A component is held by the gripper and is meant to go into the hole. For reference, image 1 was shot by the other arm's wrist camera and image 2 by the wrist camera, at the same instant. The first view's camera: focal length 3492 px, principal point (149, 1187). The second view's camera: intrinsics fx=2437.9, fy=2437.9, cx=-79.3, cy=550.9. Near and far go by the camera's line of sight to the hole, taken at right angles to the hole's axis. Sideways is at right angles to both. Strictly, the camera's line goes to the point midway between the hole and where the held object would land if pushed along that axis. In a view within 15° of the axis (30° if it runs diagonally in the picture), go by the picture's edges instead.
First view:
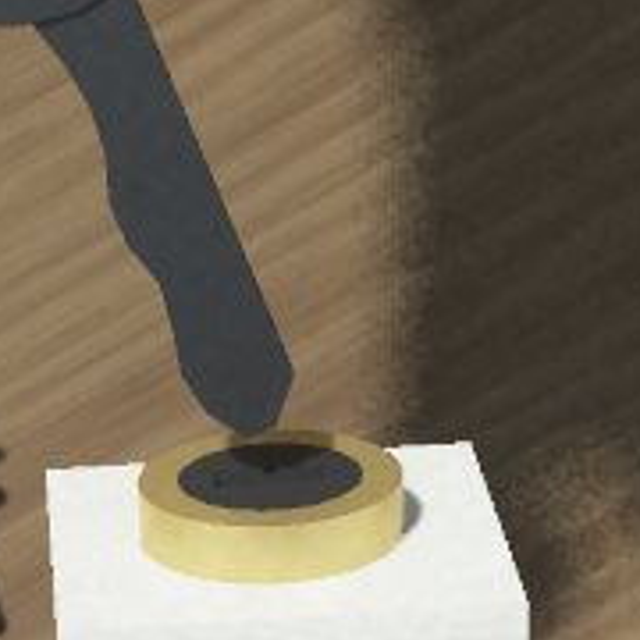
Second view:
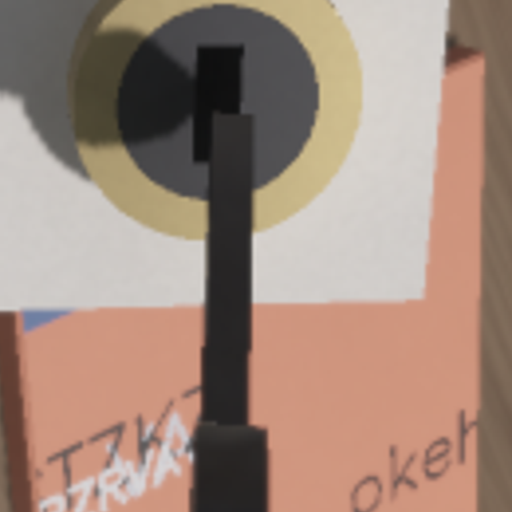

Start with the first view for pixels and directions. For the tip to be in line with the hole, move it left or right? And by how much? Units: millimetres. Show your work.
Tip at (260, 429), hole at (270, 476)
Gap along the axis ≈ 3.8 mm
Pushed straight in, it lands at (262, 479)
Its miss has a component of 7.8 px left
Scale that way ≈ 13.55 px/mm
Offset = 7.8 / 13.55 = 0.6 mm
So: right, 0.6 mm
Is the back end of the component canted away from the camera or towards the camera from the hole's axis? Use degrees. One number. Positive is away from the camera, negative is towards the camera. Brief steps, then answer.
If it were straight, the component would be seen about 70° from end-on
It's seen about 77° from end-on
Its back end leans 77 - 70 = 7° away from the camera, so its tip points towards the camera
So: 7
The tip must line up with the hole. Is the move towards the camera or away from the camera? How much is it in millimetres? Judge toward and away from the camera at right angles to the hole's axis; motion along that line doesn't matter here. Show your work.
The first view: tip at (260, 429), hole at (270, 476)
The second view: tip at (231, 130), hole at (217, 104)
Let g be the gap along the axis, d the offset away from the first view's camera, and s the offset to the right in the first view
s ≈ -0.6 mm
In the first view it looks 3.4 mm out along the axis: 0.93 g + 0.36 d = 3.4
In the second view it looks 0.2 mm across the axis (right is positive): -0.89 d + 0.45 s = 0.2
Solving: g = 3.9 mm, d = -0.5 mm
So: away, 0.5 mm
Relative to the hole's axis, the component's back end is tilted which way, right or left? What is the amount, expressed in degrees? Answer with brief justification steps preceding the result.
Tip at (260, 429)
30 mm back along its center line: (92, 38)
If it were straight, that would be at (246, 9)
The difference has a component of 155.8 px left
At about 14.44 px/mm, that's 155.8 / 14.44 = 10.8 mm
Its back end leans asin(10.8 / 30) = 21° that way, so its tip points right
So: left, 21 degrees
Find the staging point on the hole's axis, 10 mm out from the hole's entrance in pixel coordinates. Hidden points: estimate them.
(265, 344)
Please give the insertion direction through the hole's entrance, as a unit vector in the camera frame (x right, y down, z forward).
[0.05, 0.84, 0.53]
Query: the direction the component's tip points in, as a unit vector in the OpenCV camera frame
[0.40, 0.83, 0.40]
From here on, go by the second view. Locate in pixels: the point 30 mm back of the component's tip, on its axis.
(222, 461)
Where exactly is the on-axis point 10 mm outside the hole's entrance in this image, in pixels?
(237, 153)
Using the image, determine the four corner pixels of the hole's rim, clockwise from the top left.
(196, 45), (243, 44), (238, 161), (192, 162)
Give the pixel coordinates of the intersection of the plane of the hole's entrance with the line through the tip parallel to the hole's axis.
(223, 112)
